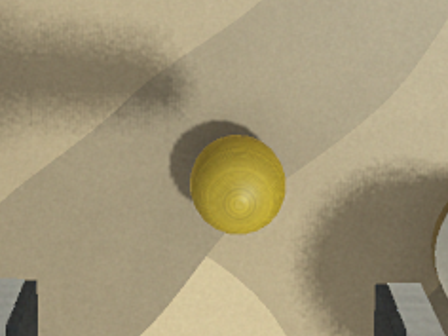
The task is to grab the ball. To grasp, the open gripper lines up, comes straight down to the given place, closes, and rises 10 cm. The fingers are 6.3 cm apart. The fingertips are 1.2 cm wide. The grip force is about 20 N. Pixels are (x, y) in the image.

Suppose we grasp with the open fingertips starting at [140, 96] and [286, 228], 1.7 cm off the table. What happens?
It's held firmly, and lifts cleanly.
